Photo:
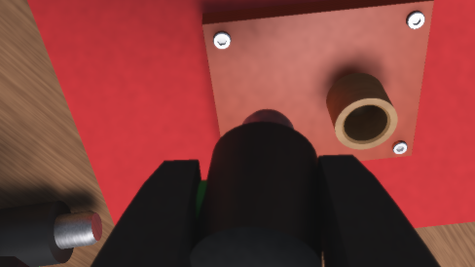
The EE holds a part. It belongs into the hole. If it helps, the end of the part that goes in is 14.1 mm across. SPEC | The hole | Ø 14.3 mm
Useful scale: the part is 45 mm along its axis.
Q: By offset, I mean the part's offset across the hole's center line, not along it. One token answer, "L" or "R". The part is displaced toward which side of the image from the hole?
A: L
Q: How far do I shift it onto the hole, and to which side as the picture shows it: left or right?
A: 27.3 mm to the right
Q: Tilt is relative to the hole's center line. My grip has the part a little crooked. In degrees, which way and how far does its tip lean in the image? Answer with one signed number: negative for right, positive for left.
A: -8°
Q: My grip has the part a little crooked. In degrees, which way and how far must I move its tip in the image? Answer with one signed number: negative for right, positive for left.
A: 8°
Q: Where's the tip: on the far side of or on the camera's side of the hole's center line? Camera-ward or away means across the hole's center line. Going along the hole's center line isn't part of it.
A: Camera's side
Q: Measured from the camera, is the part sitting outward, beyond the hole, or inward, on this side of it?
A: Inward
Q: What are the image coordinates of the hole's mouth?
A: (366, 124)
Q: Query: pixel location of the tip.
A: (268, 126)
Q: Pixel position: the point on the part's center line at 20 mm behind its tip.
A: (263, 179)
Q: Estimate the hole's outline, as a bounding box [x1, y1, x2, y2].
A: [344, 106, 388, 142]
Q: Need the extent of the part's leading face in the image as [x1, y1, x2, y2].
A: [246, 109, 289, 143]
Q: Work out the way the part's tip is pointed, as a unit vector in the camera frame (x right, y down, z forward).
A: [0.07, -0.62, 0.78]
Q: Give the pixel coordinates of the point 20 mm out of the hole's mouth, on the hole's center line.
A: (383, 165)
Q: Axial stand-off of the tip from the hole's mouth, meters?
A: 0.0203 m
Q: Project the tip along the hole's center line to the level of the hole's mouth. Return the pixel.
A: (262, 86)
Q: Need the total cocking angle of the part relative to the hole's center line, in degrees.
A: 8
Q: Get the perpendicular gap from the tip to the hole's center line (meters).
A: 0.0371
